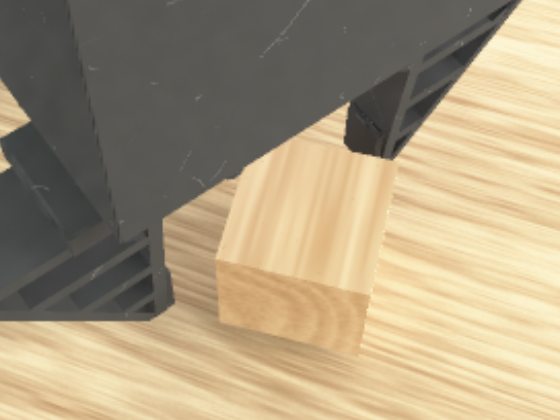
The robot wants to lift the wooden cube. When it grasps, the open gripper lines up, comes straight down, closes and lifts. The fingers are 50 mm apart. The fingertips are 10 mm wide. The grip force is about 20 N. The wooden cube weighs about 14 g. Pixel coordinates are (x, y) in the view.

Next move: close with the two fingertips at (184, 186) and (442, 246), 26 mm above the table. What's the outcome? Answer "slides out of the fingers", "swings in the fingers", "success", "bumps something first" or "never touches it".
success
